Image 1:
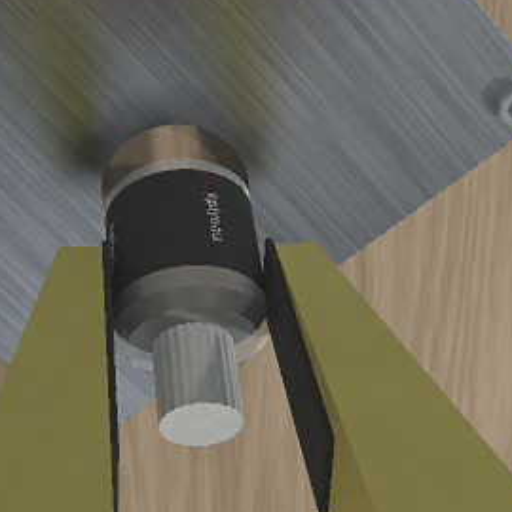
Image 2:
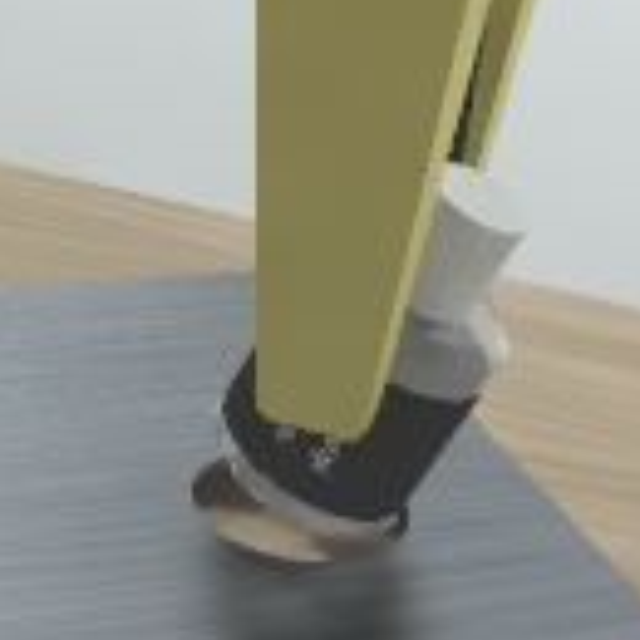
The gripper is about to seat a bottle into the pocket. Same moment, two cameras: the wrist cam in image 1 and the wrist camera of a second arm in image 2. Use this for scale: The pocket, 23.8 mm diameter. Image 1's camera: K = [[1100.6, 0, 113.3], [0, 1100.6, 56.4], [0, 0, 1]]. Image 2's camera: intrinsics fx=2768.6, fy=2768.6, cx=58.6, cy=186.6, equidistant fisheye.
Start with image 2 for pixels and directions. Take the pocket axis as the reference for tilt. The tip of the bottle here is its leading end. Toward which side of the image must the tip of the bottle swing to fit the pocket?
Right
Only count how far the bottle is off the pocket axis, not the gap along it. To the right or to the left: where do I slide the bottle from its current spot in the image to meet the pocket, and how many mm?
To the right, 1 mm
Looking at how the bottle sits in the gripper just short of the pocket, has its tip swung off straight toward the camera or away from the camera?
Its tip has swung 4° away from the camera.
